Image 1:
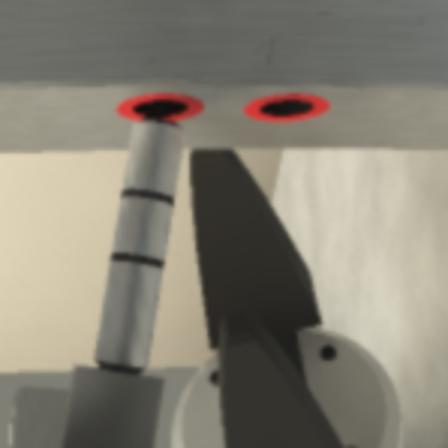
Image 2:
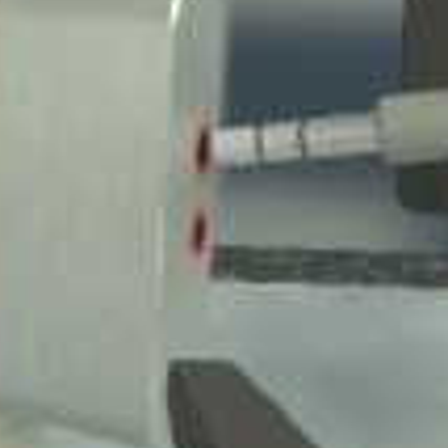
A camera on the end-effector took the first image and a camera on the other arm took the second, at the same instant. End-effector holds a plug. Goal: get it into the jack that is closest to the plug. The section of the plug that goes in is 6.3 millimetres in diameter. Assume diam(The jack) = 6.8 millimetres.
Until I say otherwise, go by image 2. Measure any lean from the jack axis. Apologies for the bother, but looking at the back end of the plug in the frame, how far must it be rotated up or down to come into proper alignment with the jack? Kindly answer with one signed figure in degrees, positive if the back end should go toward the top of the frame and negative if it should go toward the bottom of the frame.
-10°

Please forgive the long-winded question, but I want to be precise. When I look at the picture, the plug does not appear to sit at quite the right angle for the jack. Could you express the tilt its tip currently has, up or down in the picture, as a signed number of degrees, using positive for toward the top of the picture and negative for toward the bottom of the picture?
-10°

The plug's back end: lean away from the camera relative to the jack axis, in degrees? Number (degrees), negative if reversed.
-5

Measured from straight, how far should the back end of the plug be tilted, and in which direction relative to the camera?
5°, away from the camera

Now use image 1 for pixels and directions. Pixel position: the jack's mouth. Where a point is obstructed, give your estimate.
(160, 108)

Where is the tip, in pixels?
(160, 122)

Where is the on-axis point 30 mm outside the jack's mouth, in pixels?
(170, 359)

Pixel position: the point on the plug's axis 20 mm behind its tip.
(133, 287)

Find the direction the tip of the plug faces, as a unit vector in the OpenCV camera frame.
[0.16, -0.99, 0.05]

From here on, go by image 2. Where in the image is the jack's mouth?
(203, 148)

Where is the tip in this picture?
(212, 149)

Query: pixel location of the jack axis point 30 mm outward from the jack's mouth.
(378, 164)

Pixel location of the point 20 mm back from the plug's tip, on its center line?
(324, 137)

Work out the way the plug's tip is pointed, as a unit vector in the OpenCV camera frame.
[-0.84, 0.09, 0.54]

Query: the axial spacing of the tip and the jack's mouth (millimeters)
2

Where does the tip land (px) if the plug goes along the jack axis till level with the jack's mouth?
(203, 148)

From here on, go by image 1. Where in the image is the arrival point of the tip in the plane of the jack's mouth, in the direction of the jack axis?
(159, 108)
